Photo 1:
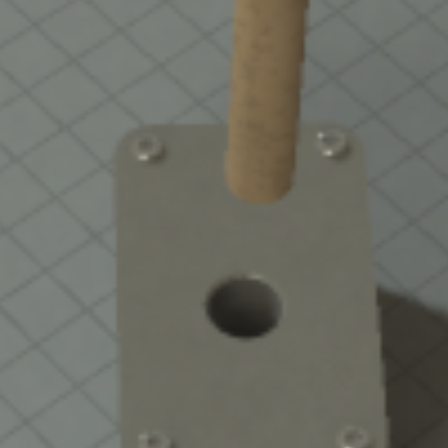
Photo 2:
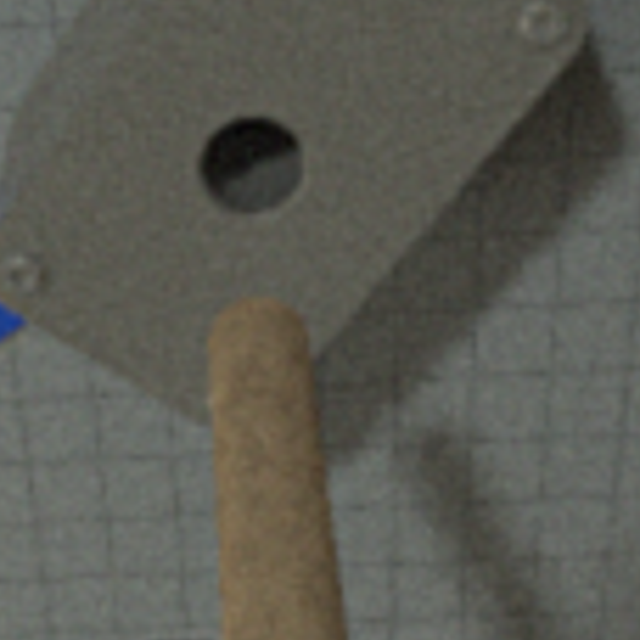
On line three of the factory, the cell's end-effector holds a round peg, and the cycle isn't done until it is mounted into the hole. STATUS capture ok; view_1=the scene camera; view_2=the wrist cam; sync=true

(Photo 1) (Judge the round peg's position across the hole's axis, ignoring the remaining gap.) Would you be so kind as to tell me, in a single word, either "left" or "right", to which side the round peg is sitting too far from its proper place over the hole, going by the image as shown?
right

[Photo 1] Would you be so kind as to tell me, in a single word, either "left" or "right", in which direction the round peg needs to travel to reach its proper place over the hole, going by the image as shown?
left

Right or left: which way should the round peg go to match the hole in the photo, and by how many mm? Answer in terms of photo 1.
Left, 1.4 mm

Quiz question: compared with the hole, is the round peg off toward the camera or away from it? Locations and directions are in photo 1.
Toward it

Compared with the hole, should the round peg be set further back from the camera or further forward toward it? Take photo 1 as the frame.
Further back
